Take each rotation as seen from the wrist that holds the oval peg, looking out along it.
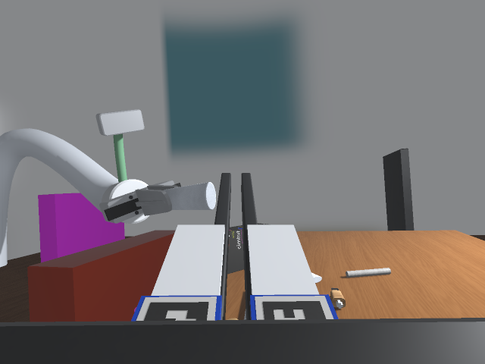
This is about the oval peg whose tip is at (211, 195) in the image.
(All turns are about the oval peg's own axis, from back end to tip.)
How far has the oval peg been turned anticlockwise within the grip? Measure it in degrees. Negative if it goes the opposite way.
17
